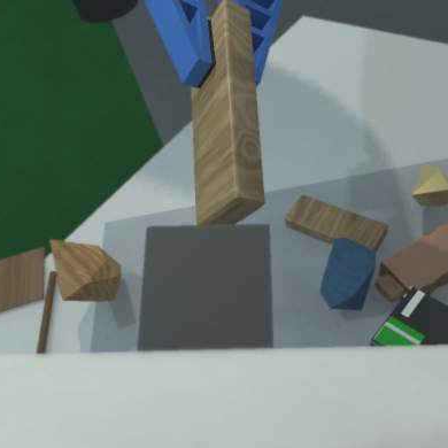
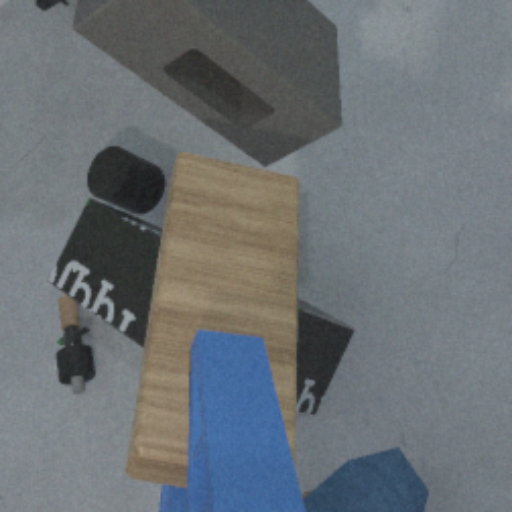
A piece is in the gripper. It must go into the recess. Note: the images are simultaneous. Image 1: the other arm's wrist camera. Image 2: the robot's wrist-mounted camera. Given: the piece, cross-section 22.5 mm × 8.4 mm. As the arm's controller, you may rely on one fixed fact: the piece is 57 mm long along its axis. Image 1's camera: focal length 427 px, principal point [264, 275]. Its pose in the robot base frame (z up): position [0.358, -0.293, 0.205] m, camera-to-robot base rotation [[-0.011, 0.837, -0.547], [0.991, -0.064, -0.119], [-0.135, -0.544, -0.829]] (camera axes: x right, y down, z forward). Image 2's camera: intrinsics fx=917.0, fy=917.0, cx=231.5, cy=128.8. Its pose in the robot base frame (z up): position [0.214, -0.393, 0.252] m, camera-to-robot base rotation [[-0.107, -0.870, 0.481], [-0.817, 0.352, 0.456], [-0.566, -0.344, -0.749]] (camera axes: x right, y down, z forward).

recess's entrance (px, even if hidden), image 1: [226, 278]
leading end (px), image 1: [228, 219]
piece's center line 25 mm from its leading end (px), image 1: [223, 131]
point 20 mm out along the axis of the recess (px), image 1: [227, 201]
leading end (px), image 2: [234, 176]
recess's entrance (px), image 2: [219, 90]
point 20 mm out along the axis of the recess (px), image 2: [215, 173]
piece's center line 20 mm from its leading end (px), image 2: [227, 263]
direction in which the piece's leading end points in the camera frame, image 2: [0.06, -0.69, 0.73]
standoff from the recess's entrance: 17.7 mm
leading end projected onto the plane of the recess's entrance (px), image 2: [237, 104]
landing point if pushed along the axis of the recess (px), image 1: [228, 285]
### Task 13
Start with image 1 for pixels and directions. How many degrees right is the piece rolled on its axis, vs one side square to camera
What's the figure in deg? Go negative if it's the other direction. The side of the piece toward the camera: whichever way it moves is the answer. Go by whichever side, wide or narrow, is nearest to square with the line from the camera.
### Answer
30
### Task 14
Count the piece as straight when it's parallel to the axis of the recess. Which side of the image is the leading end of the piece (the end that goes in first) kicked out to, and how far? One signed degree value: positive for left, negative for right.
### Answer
-3°
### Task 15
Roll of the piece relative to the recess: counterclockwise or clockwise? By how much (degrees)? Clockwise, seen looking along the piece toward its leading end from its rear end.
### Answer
counterclockwise, 33°
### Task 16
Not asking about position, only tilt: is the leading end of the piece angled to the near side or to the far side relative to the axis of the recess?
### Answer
far side
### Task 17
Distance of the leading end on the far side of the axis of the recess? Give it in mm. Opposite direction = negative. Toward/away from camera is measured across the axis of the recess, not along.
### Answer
5.0
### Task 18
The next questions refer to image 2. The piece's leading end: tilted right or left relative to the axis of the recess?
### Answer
right
